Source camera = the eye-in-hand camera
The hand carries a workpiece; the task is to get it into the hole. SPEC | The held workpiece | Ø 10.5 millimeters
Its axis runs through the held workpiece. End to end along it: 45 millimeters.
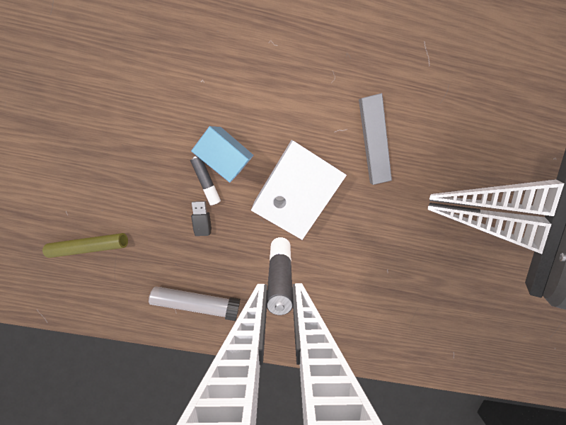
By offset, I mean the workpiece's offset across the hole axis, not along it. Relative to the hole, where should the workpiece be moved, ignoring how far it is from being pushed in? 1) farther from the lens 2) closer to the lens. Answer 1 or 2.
2
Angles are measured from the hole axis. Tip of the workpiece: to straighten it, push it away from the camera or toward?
Away
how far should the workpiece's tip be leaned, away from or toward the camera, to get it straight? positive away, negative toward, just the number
+7°
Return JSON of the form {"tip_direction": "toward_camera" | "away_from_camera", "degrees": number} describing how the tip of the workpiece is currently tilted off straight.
{"tip_direction": "toward_camera", "degrees": 7}
